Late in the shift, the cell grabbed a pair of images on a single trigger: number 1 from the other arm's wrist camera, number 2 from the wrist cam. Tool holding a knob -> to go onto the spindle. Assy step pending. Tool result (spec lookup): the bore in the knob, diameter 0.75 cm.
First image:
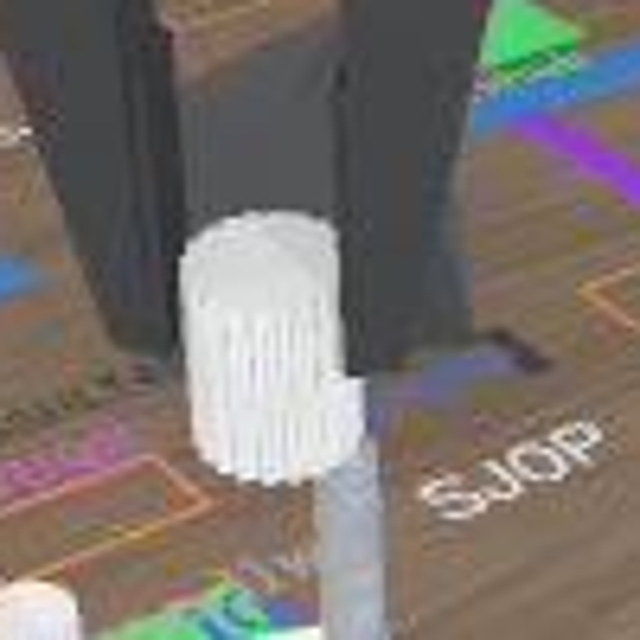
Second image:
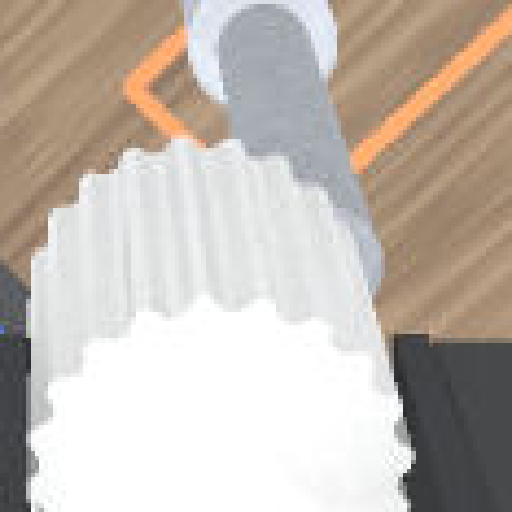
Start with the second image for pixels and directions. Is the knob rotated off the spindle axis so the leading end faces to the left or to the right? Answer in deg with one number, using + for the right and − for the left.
0

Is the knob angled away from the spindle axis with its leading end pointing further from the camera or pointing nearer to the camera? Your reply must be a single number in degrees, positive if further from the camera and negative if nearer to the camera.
-6

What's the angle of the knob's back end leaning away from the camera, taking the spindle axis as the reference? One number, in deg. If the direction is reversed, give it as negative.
6

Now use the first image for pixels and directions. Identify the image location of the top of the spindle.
(343, 439)

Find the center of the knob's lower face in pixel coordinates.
(278, 430)

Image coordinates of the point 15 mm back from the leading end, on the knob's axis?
(270, 318)

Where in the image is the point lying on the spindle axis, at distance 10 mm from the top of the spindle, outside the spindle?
(339, 360)

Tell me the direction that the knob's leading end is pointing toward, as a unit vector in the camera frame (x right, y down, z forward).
[-0.01, 0.72, 0.69]

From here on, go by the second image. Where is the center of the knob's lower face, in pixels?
(194, 290)

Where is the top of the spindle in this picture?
(320, 273)

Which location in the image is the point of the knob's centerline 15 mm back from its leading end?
(209, 407)

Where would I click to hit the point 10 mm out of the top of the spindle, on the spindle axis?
(334, 329)

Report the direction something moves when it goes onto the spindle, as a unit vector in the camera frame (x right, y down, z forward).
[0.05, -0.24, 0.97]

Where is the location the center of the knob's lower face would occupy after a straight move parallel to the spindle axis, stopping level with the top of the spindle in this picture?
(194, 285)

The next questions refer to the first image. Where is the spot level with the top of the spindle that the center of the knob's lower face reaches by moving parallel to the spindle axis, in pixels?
(279, 438)

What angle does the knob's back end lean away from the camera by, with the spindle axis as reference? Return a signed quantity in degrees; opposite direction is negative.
-6

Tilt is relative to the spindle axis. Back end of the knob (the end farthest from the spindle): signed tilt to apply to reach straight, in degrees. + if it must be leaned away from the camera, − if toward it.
6°
